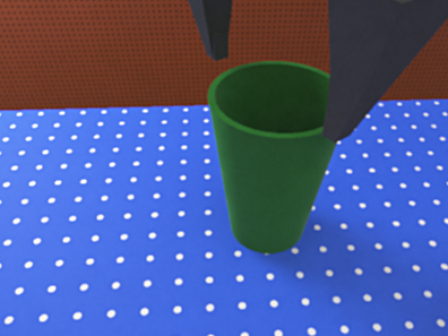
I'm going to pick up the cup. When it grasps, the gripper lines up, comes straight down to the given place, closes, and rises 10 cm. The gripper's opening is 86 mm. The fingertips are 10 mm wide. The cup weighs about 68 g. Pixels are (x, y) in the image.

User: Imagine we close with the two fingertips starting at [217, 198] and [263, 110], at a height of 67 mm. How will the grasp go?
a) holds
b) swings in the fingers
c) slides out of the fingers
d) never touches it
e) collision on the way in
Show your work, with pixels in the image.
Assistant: Way in: clear.
The fingers overlap it by 36 mm from their tips.
Width at the pads: 66 mm
Once gripped, the pads press on it about 5° from head-on.
Weight: about 68 g
Center of mass: [271, 172], 17 mm horizontally from the middle of where it's gripped
The pads can hold that.
Answer: a
